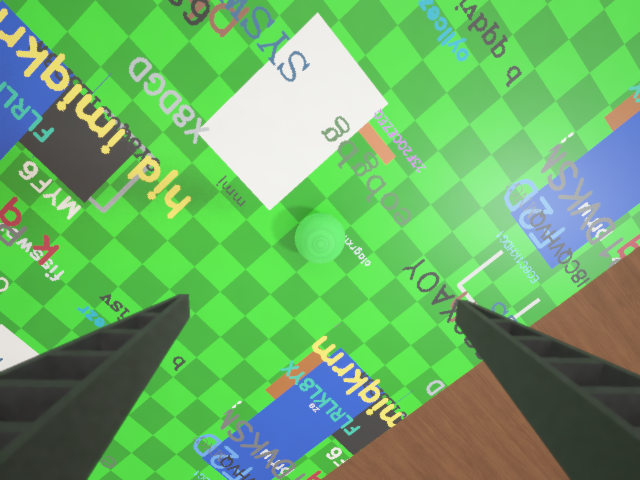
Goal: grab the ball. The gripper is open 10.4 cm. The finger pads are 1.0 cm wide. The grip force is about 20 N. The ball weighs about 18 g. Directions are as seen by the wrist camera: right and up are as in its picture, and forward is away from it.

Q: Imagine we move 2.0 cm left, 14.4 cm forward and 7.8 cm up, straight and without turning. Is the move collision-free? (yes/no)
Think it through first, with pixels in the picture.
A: Path of the gripper's tip: (324, 308) to (297, 176)
Height above the table: 15.2 cm to -0.7 cm
After 15.9 cm, a finger hits the table at (368, 175).
Answer: no
